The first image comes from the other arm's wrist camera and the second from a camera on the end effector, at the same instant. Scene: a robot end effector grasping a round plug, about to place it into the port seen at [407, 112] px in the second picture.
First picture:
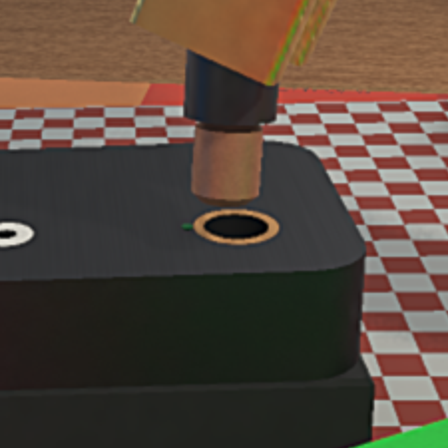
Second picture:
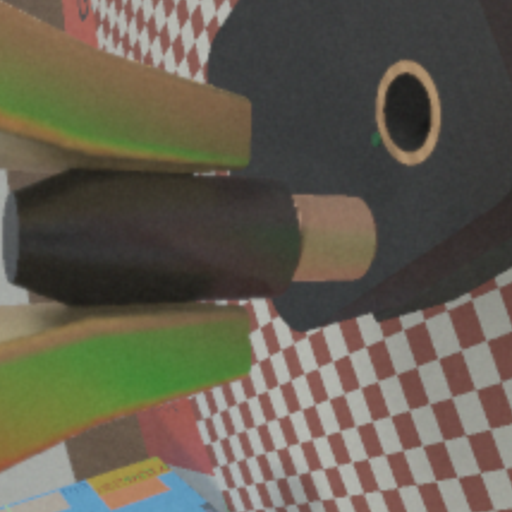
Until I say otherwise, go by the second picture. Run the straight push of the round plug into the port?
No. Tilt the round plug's rear end 9.9 deg down in the image, pivoting on its tip. Shift the round plug 16 mm up in the image and 1 mm away from the camera. Then slide it straight in.
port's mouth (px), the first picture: (236, 226)
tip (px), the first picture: (224, 201)
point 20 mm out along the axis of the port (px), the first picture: (238, 119)
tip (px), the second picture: (361, 238)
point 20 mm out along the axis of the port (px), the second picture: (285, 125)
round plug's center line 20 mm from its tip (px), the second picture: (227, 237)
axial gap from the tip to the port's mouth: 11 mm
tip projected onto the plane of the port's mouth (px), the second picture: (427, 224)
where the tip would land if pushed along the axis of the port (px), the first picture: (222, 265)
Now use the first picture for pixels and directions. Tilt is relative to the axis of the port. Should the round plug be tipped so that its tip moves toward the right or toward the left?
Its tip should move toward the right.
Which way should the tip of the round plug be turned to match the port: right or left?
Right
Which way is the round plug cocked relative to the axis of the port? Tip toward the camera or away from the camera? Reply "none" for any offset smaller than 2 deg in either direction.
toward
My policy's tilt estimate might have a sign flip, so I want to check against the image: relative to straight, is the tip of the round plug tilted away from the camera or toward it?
The tip is tilted toward the camera.
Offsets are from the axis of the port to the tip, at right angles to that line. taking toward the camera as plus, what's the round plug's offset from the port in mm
+16 mm
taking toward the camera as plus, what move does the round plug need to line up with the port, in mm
-16 mm
